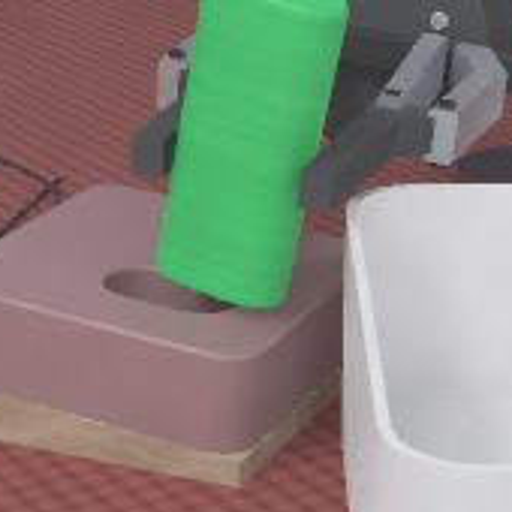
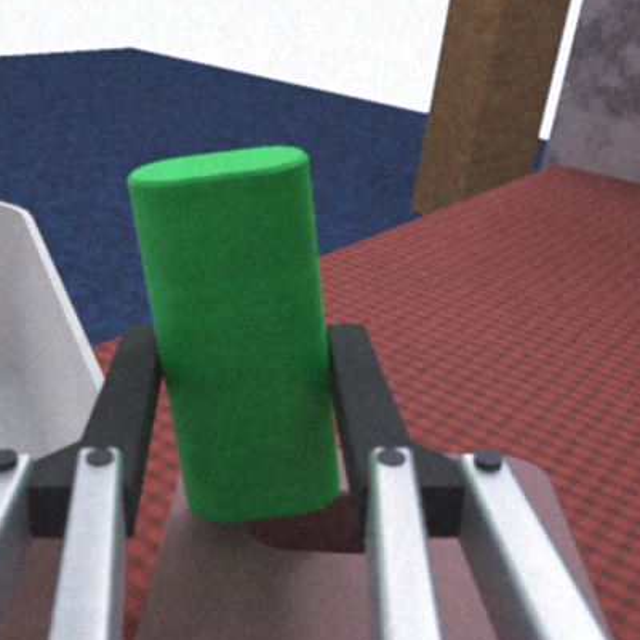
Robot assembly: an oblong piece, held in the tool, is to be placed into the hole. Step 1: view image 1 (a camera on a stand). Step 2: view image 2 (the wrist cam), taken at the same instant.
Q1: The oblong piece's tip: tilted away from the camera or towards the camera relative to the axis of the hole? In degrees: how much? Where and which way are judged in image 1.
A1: 4° away

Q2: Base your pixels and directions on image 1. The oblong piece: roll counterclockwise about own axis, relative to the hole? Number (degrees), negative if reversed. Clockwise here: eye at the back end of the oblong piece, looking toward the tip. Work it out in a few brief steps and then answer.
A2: Across its tip, its midline runs from (162, 262) to (278, 302)
Matched to the hole, that would run from (164, 260) to (276, 304)
So it's rolled about 5° counterclockwise
So: 5

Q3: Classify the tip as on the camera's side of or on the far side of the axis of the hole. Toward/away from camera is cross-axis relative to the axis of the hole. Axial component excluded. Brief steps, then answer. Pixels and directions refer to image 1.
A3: Image 1: tip at (220, 282), hole at (170, 288)
Image 2: tip at (263, 495), hole at (326, 519)
Let g be the gap along the axis, d the offset away from image 1's camera, and s the offset to the right in image 1
s ≈ 12.7 mm
In image 1 it looks 2.3 mm out along the axis: 0.93 g + 0.38 d - 0.01 s = 2.3
In image 2 it looks 4.3 mm out along the axis: 0.8 g - 0.53 d - 0.26 s = 4.3
Solving: g = 5.2 mm, d = -6.4 mm
So: Camera's side

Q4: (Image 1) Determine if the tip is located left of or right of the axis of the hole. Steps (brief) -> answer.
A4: Tip at (220, 282), hole at (170, 288)
Gap along the axis ≈ 5.2 mm
Pushed straight in, it lands at (219, 301)
Its miss has a component of 49.1 px right
Scale that way ≈ 3.87 px/mm
Offset = 49.1 / 3.87 = 12.7 mm
So: Right

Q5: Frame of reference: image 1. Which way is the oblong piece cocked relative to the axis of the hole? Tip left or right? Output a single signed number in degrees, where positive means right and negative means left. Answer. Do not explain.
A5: -6

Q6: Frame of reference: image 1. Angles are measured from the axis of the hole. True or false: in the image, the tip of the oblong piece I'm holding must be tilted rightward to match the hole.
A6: True
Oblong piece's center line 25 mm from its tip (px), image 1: (238, 190)
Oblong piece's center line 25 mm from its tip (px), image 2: (249, 396)
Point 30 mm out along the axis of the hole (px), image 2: (332, 402)
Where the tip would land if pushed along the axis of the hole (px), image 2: (263, 514)
